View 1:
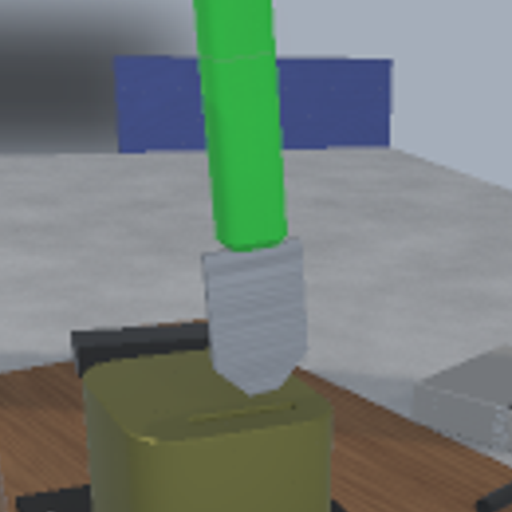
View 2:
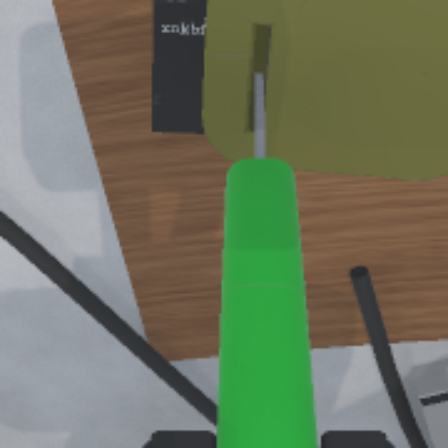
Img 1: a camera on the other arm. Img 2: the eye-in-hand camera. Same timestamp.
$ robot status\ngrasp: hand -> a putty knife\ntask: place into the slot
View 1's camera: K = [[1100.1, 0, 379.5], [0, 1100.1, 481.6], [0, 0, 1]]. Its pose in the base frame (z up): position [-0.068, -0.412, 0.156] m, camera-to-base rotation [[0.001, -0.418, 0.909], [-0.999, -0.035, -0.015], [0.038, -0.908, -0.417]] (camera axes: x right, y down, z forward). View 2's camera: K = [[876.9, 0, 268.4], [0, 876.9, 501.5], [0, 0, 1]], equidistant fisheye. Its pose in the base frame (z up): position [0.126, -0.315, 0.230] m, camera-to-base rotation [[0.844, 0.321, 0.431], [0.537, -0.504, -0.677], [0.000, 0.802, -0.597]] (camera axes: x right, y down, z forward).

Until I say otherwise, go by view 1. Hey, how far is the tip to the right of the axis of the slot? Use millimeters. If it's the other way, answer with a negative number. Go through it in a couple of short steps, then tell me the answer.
Tip at (264, 391), slot at (244, 412)
Gap along the axis ≈ 4.3 mm
Pushed straight in, it lands at (264, 409)
Its miss has a component of 19.8 px to the right
Scale that way ≈ 4.37 px/mm
Offset = 19.8 / 4.37 = 4.5 mm
=> 4.5
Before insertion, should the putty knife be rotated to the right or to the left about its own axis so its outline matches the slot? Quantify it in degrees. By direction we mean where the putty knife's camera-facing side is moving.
4 degrees left
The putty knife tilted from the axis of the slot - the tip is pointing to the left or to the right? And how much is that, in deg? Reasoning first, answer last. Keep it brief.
Tip at (264, 391)
50 mm back along its center line: (246, 169)
If it were straight, that would be at (262, 168)
The difference has a component of 16.3 px to the left
At about 4.78 px/mm, that's 16.3 / 4.78 = 3.4 mm
Its rear end leans asin(3.4 / 50) = 4° that way, so its tip points to the right
=> 4 degrees right
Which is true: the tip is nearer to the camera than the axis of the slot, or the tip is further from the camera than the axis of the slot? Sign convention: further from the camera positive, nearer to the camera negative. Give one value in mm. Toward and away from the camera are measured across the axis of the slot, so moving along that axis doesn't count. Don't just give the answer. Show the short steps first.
View 1: tip at (264, 391), slot at (244, 412)
View 2: tip at (258, 111), slot at (259, 81)
Let g be the gap along the axis, d the offset away from view 1's camera, and s the offset to the right in view 1
s ≈ 4.5 mm
In view 1 it looks 4.7 mm out along the axis: 0.93 g + 0.36 d = 4.7
In view 2 it looks 0.0 mm across the axis (right is positive): 0.91 d - 0.42 s = 0.0
Solving: g = 4.2 mm, d = 2.1 mm
=> 2.1
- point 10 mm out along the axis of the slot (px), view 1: (243, 371)
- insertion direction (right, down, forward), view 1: [-0.04, 0.91, 0.42]
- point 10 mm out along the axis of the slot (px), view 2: (258, 103)
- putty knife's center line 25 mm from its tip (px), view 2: (260, 167)
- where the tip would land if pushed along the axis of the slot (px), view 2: (258, 102)
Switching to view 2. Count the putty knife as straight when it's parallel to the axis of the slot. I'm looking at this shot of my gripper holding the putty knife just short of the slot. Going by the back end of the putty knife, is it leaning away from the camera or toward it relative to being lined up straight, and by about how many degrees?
Toward the camera, 4°
